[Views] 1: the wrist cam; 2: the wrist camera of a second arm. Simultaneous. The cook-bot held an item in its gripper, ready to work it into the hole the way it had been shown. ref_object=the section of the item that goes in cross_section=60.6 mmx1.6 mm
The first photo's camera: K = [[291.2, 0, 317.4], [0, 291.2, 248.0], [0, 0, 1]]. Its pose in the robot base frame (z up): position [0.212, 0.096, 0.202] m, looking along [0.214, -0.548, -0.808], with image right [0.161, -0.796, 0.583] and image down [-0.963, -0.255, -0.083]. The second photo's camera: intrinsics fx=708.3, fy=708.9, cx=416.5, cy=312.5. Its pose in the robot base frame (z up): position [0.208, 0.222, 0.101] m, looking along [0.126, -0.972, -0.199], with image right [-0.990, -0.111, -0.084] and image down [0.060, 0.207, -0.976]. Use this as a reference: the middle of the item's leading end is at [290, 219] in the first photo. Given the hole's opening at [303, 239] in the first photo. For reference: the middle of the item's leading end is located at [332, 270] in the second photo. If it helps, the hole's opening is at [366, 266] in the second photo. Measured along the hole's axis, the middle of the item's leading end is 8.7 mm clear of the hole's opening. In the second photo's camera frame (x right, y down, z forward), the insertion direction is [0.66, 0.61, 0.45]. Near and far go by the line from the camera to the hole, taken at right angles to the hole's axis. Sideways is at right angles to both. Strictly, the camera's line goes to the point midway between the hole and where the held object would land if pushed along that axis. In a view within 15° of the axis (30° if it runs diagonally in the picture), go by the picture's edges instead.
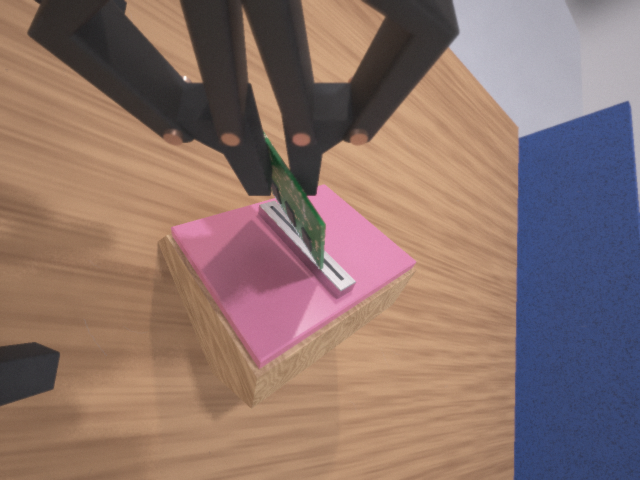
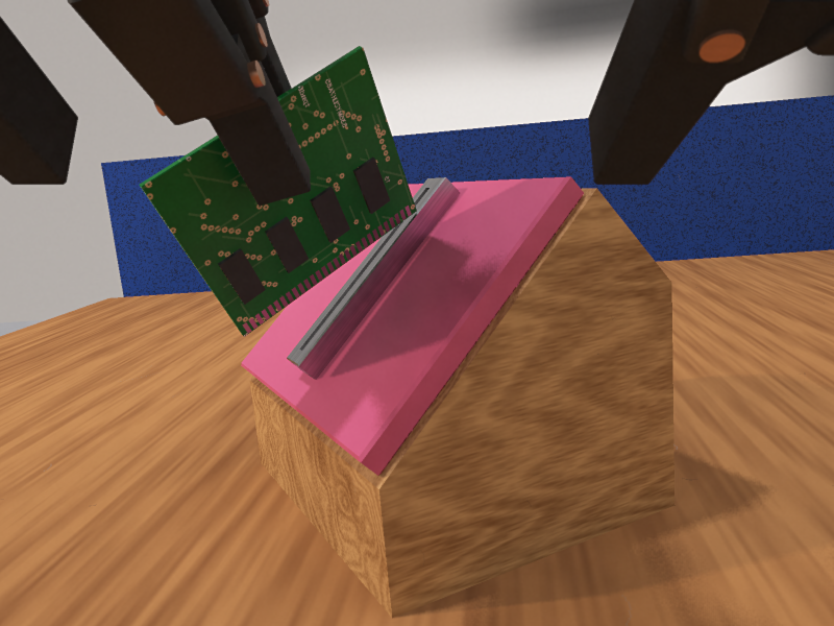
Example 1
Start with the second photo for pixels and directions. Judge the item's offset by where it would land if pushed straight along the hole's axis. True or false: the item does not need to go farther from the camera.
False

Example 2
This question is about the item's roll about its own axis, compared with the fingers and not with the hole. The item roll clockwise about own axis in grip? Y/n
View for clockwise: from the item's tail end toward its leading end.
no

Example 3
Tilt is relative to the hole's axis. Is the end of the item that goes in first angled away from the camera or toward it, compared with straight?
away

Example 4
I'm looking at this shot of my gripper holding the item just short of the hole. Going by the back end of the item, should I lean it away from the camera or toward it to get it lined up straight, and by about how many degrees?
Away from the camera, 24°

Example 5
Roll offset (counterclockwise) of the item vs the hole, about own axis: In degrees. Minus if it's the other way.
-6

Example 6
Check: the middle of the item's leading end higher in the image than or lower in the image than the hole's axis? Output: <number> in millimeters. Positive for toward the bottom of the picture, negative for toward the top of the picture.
7.3

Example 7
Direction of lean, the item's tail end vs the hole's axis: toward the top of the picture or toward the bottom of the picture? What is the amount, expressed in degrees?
17° up

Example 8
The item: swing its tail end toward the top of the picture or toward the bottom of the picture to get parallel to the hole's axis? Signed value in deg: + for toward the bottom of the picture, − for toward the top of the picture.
17
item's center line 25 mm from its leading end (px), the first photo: [285, 195]
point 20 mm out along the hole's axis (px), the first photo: [311, 209]
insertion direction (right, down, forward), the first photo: [-0.22, 0.70, 0.68]
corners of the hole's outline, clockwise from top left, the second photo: [425, 188], [429, 188], [302, 349], [300, 348]
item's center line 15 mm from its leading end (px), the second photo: [313, 231]
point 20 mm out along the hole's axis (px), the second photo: [316, 220]
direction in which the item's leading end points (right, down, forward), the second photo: [0.25, 0.64, 0.73]
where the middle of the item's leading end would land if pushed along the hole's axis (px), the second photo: [354, 290]
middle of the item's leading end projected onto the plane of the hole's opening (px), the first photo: [288, 232]
